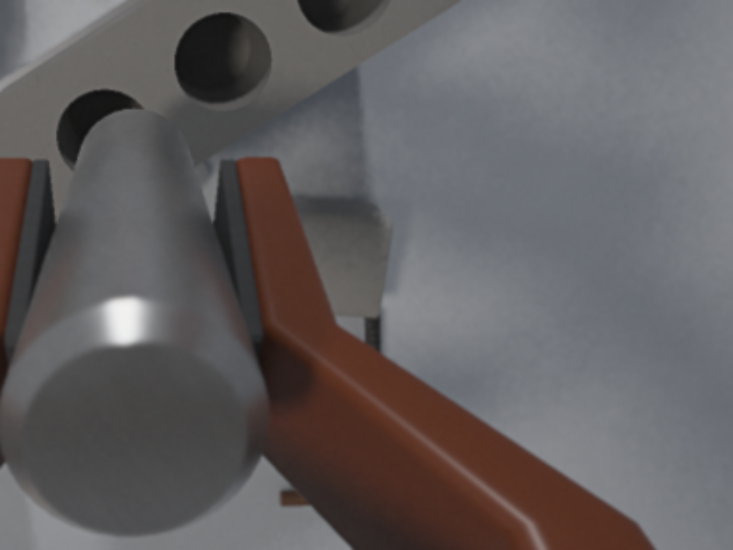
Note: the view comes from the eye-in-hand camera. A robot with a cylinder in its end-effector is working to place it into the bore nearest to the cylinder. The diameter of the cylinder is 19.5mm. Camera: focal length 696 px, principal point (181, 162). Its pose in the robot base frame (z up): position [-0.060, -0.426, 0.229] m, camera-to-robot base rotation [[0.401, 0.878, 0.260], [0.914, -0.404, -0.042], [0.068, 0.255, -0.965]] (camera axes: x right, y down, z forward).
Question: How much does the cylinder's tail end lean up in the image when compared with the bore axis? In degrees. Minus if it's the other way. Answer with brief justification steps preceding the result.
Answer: Leading end at (135, 161)
50 mm back along its center line: (135, 278)
If it were straight, that would be at (137, 279)
The difference has a component of 1.0 px up in the image
At about 8.63 px/mm, that's 1.0 / 8.63 = 0.1 mm
Its tail end leans asin(0.1 / 50) = 0° that way
Answer: 0

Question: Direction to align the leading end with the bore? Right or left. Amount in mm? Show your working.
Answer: Leading end at (135, 161), bore at (105, 137)
Gap along the axis ≈ 20.8 mm
Pushed straight in, it lands at (134, 135)
Its miss has a component of 29.4 px right
Scale that way ≈ 4.89 px/mm
Offset = 29.4 / 4.89 = 6.0 mm
Answer: left, 6.0 mm

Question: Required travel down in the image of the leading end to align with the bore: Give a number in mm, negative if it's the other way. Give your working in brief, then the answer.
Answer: Leading end at (135, 161), bore at (105, 137)
Gap along the axis ≈ 20.8 mm
Pushed straight in, it lands at (134, 135)
Its miss has a component of 1.3 px up in the image
Scale that way ≈ 4.76 px/mm
Offset = 1.3 / 4.76 = 0.3 mm
Answer: 0.3

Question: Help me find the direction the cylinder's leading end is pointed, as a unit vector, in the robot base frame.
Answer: [0.00, 0.00, -1.00]

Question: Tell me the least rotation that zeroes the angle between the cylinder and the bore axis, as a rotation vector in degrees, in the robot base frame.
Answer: [0, 0, 0]

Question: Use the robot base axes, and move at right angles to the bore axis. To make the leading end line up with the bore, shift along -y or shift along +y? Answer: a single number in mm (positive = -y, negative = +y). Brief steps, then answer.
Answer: Move right ≈ -6.0 mm, along [0.40, 0.92, 0.00]
Move down in the image ≈ 0.3 mm, along [0.92, -0.40, 0.00]
y: -6.0 × 0.92 + 0.3 × -0.4 = -5.6 mm
Answer: 5.6

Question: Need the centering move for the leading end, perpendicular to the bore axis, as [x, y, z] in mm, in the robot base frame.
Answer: [-2.2, -5.6, 0.0]

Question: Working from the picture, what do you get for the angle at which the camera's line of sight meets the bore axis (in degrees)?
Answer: 13 degrees

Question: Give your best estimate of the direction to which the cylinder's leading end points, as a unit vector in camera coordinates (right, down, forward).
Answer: [-0.06, -0.25, 0.97]
